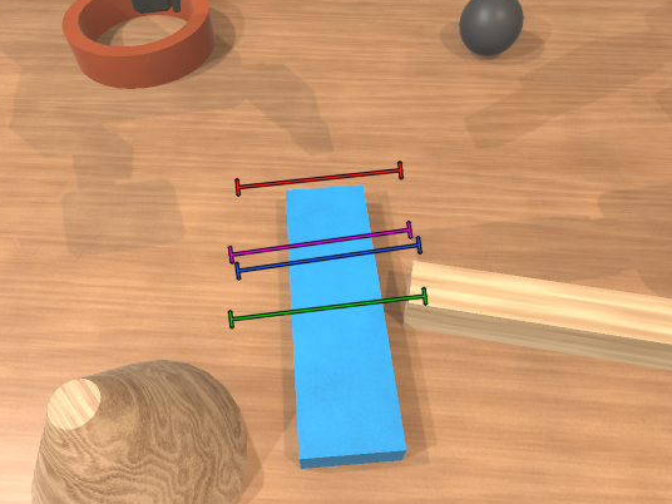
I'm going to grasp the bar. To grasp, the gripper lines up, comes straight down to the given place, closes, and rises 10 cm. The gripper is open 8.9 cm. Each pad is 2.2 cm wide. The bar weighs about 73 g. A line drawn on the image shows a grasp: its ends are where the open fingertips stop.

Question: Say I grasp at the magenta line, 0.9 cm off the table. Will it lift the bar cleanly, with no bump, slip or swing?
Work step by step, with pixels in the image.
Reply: Open fingertips: [231, 254] and [409, 229]
Way in: clear.
The fingers overlap it by 0.7 cm from their tips.
Width at the pads: 4.0 cm
Once gripped, the pads press on it head-on.
Weight: about 73 g
Center of mass: [336, 307], 3.7 cm horizontally from the middle of where it's gripped
The pads can hold that.
Answer: Yes
